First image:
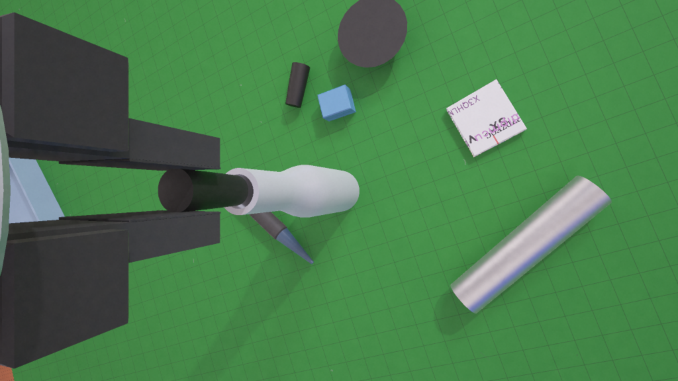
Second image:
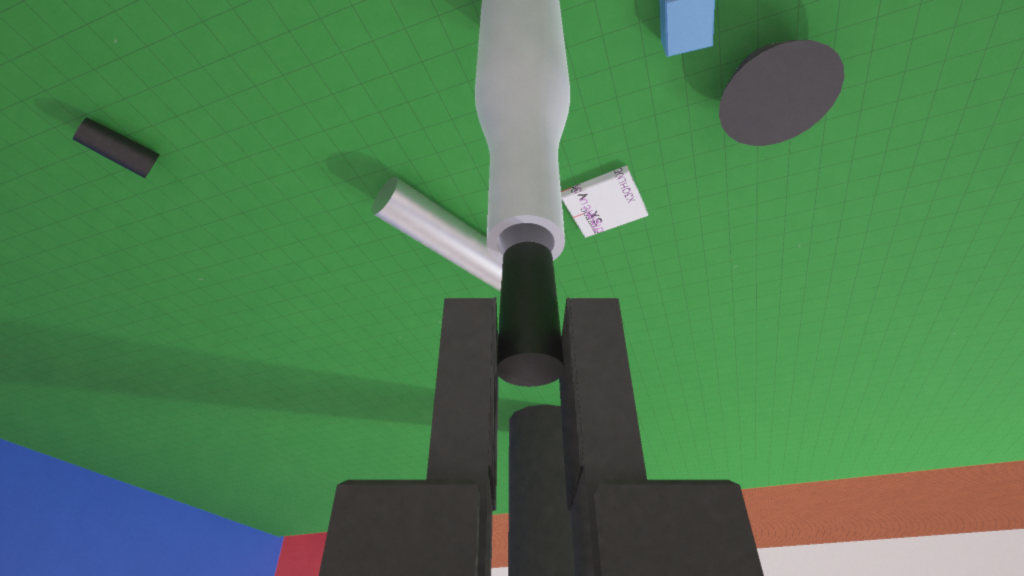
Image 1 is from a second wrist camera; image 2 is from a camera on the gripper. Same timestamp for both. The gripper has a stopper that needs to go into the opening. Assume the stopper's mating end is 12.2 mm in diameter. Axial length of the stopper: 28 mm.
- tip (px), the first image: (235, 190)
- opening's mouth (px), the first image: (238, 191)
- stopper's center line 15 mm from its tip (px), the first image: (206, 190)
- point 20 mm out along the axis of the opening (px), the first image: (201, 191)
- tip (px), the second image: (527, 258)
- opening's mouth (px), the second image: (525, 243)
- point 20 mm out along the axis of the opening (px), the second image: (527, 315)
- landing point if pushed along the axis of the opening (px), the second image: (527, 247)
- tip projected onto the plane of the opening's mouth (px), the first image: (241, 190)
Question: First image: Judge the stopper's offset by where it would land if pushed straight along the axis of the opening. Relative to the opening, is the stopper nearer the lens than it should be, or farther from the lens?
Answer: Nearer
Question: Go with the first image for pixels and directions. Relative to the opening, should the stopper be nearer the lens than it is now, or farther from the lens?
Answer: Farther
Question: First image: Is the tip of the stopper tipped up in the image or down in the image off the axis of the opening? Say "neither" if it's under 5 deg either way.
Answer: neither
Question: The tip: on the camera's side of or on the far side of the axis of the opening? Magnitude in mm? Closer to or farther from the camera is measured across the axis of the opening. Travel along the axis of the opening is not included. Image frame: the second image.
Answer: 1 mm to the far side
